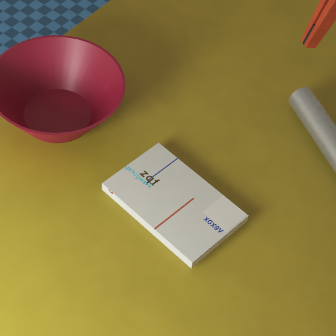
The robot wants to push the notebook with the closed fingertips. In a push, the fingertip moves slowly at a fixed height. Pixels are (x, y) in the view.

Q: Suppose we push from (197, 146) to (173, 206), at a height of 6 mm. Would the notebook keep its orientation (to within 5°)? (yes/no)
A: yes
